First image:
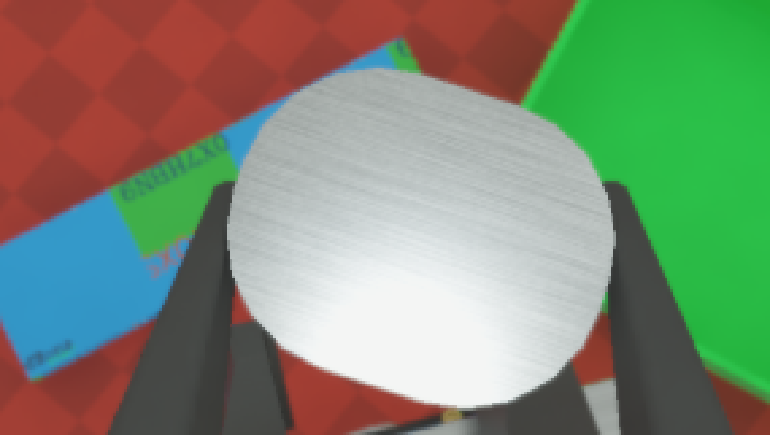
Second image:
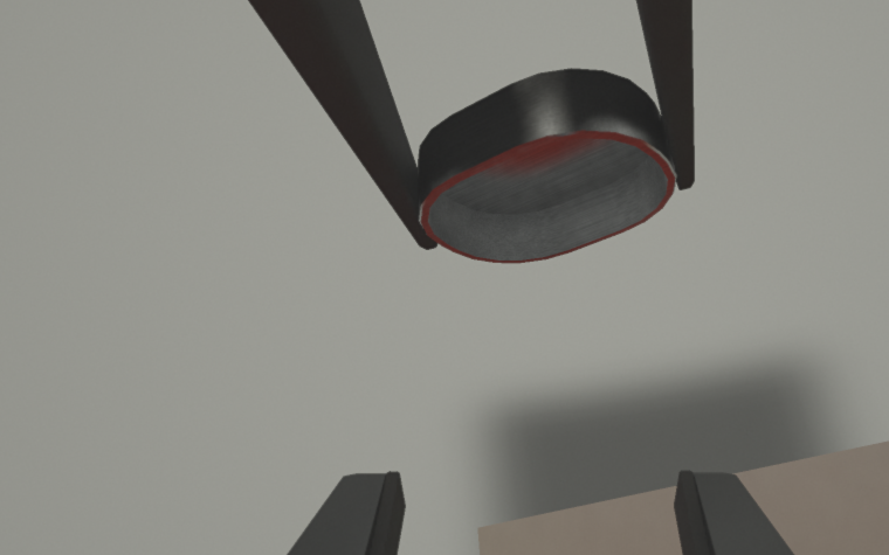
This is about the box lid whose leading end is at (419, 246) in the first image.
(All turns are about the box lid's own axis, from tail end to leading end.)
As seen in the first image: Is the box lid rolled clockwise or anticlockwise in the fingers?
Clockwise

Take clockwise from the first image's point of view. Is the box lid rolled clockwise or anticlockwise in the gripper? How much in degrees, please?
Clockwise, 18°
